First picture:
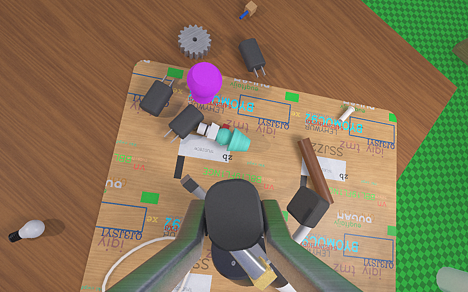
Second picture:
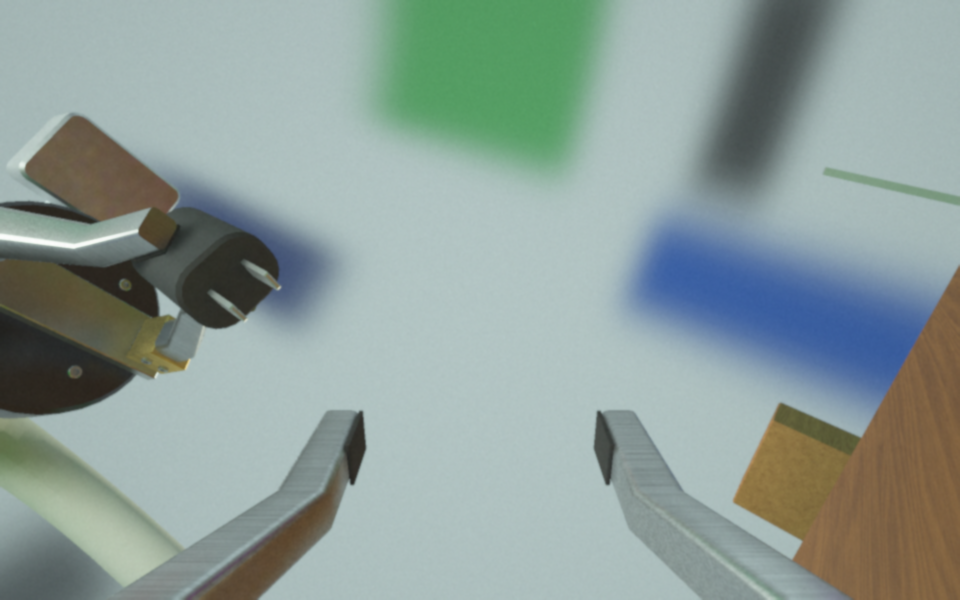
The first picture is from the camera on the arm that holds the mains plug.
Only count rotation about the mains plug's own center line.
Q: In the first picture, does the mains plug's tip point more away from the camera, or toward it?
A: away
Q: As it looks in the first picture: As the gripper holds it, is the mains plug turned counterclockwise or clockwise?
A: counterclockwise
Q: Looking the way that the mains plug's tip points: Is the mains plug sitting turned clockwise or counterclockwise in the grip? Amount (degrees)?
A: counterclockwise, 8 degrees
